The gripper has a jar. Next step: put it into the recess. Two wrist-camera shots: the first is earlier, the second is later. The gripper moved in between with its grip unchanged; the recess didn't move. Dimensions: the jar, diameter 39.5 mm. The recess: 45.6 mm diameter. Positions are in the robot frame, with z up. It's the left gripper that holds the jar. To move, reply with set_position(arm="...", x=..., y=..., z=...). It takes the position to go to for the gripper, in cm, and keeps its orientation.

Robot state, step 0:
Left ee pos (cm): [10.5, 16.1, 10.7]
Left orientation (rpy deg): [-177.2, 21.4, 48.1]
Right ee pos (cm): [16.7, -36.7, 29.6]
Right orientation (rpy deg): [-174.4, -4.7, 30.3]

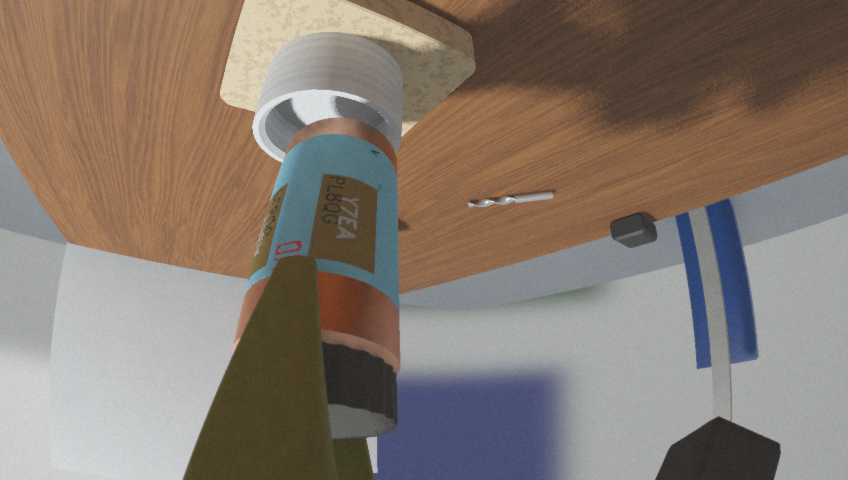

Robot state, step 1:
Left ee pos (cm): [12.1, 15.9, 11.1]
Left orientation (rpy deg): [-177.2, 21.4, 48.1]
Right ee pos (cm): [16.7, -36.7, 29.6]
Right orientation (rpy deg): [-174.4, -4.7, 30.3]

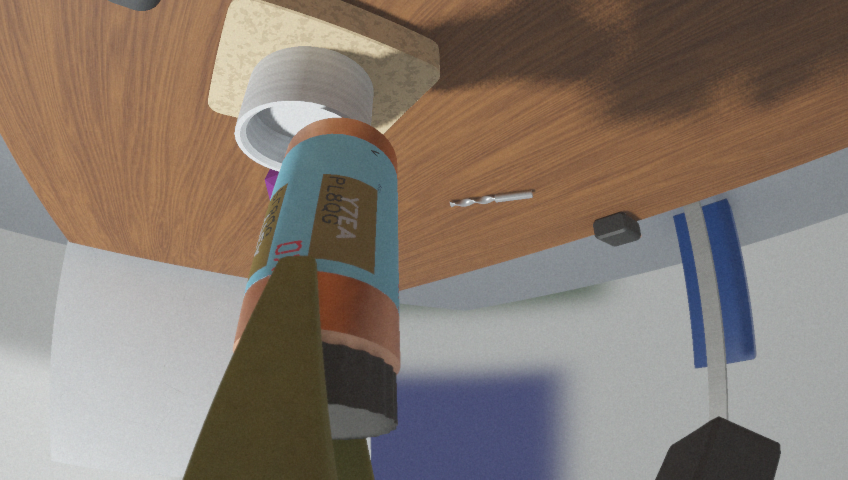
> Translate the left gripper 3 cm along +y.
set_position(arm="left", x=12.1, y=18.9, z=11.1)

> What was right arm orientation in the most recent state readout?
[-174.4, -4.7, 30.3]
